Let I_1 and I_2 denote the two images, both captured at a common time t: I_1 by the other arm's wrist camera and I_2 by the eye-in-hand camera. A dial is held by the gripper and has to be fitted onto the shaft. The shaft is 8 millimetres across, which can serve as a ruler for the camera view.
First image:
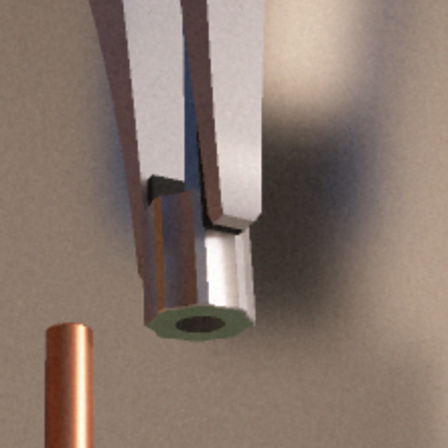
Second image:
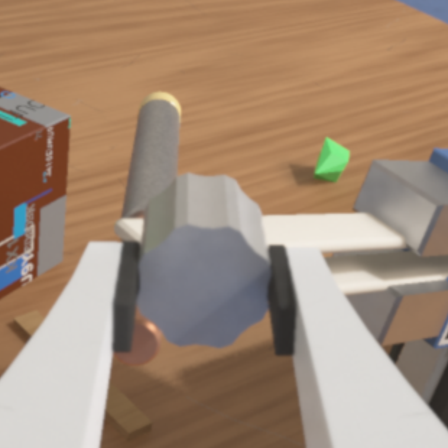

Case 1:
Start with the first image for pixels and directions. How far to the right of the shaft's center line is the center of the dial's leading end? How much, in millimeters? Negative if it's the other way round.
21.7
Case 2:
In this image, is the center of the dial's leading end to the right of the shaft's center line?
yes
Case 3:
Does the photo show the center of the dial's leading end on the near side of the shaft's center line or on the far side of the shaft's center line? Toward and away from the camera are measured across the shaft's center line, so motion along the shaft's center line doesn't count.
near side
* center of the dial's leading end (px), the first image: [200, 324]
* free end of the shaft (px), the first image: [69, 329]
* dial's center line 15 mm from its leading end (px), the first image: [195, 242]
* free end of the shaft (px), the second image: [134, 344]
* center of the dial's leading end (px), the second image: [202, 228]
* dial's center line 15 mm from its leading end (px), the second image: [203, 270]
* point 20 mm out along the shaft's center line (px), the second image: [127, 413]
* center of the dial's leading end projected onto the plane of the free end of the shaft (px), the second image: [202, 228]
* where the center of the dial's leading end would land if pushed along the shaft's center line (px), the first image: [200, 325]
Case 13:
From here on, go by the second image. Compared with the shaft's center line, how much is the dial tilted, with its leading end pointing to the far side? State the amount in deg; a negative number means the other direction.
-0.3
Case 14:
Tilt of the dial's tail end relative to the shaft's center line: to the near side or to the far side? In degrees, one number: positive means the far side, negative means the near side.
0.3
